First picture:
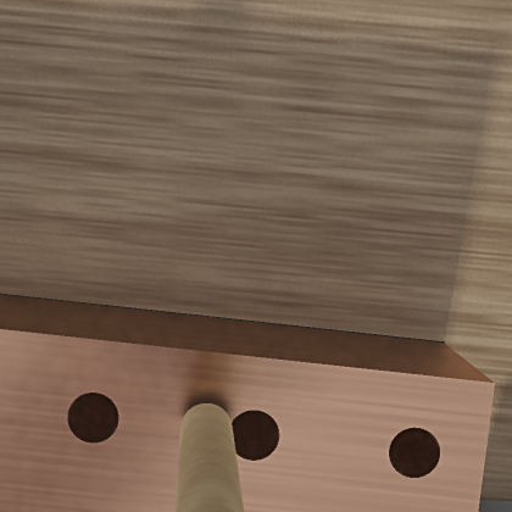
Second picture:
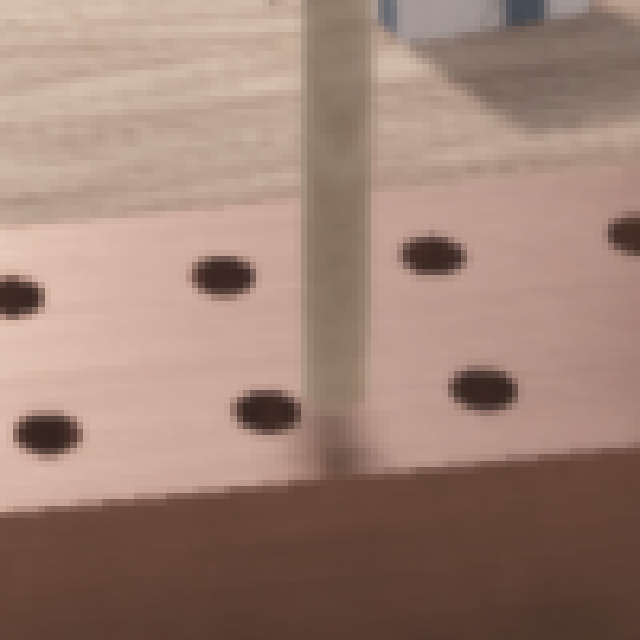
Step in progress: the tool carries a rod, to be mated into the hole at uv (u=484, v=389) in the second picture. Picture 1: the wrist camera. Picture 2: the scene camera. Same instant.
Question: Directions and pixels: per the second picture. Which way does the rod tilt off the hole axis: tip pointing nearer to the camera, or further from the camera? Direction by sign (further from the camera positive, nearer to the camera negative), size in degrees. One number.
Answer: 1.7

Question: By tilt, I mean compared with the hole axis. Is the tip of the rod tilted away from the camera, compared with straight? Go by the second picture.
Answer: Yes

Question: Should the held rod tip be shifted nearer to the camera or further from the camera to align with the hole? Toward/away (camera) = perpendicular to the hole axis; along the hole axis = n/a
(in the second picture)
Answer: Further

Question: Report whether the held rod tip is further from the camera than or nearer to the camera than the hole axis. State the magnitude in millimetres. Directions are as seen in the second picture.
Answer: 7 mm nearer

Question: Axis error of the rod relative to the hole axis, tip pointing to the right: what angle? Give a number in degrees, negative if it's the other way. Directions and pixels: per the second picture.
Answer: 1.7
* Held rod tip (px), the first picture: [206, 428]
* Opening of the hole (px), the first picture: [93, 417]
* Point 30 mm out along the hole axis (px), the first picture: [59, 478]
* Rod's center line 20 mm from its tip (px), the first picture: [207, 466]
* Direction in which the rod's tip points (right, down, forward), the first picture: [-0.03, -0.04, 1.00]
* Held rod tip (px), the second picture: [335, 388]
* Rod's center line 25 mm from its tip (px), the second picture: [336, 245]
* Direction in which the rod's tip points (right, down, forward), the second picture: [0.05, 0.82, 0.57]
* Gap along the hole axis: 4 mm
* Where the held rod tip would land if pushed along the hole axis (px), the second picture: [334, 412]
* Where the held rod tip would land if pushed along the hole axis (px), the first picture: [206, 421]
